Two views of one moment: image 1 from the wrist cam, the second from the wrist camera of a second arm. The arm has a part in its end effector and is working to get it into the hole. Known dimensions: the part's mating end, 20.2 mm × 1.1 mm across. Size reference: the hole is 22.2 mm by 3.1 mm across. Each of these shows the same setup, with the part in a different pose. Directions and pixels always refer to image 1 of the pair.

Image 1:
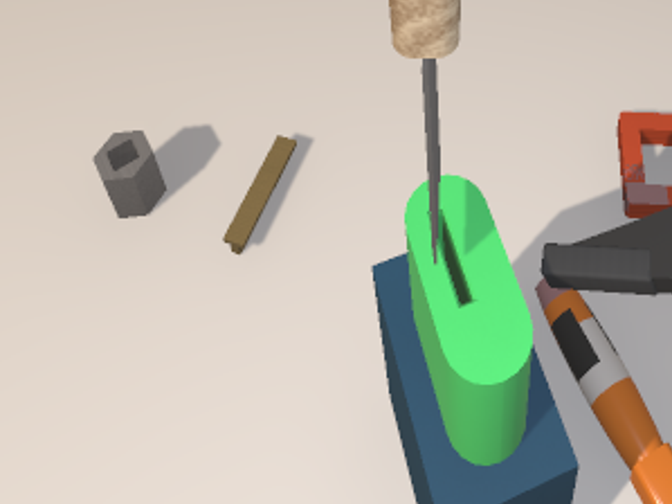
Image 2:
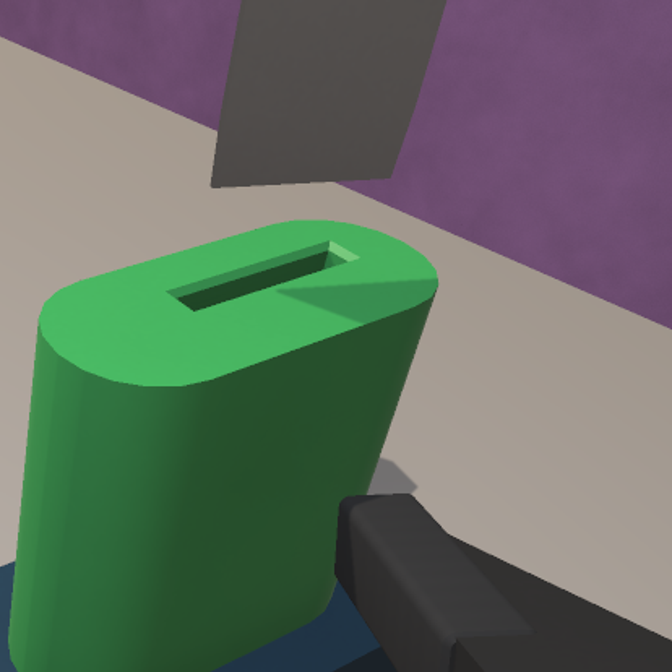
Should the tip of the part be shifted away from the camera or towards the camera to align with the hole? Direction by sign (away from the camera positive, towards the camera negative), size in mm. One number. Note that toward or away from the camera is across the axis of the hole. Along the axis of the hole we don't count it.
-3
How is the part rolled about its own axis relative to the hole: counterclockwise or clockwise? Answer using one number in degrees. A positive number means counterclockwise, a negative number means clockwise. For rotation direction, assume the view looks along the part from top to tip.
-21
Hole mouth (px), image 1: (450, 253)
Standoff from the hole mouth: 9 mm

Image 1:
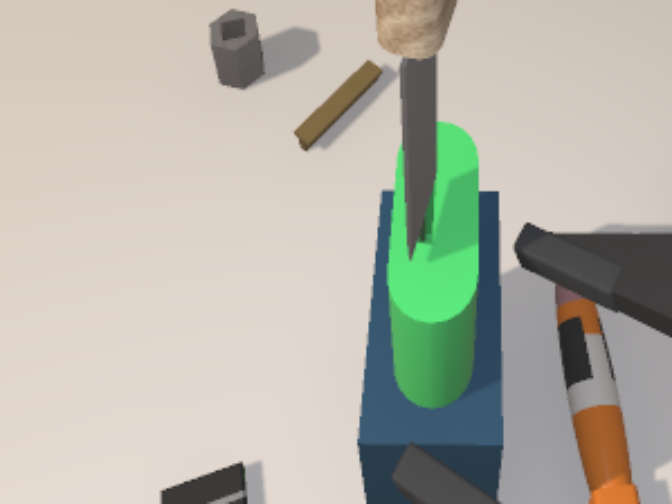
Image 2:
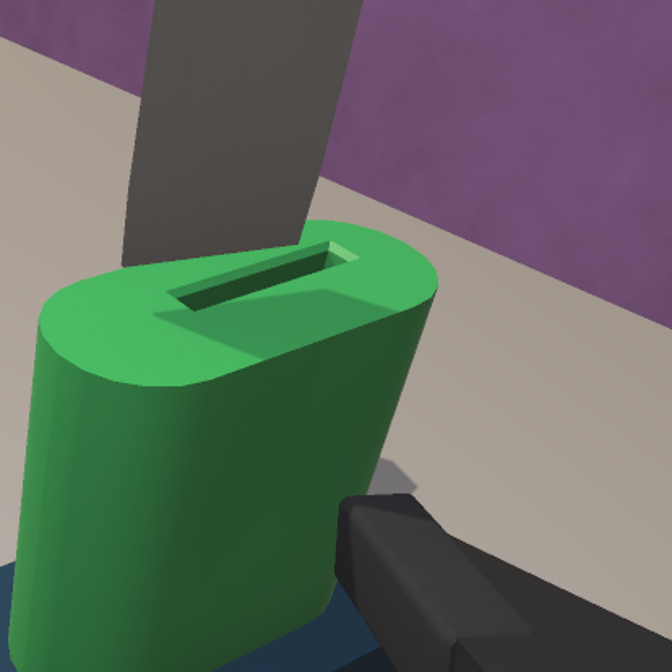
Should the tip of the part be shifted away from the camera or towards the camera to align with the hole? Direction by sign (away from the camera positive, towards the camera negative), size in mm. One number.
+8
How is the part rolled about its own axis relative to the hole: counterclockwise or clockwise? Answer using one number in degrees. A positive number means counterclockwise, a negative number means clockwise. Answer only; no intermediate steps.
-14
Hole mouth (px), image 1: (428, 193)
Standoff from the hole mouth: 4 mm
